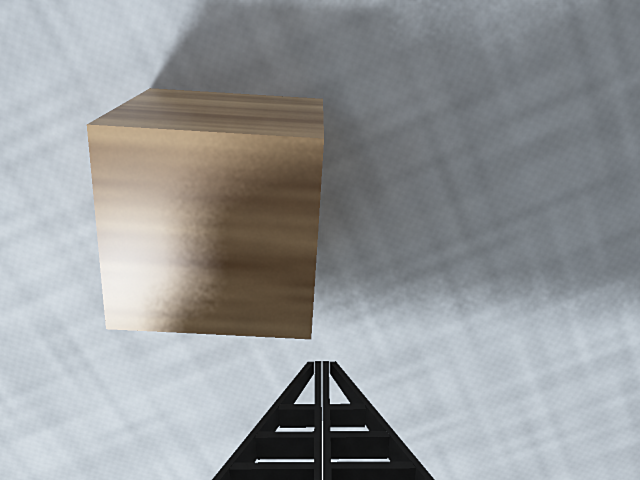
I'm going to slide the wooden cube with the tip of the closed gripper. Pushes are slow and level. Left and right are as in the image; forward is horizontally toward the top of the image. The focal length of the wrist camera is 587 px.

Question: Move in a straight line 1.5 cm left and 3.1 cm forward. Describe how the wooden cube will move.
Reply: It slides, and turns counterclockwise by about 5° (seen from above).
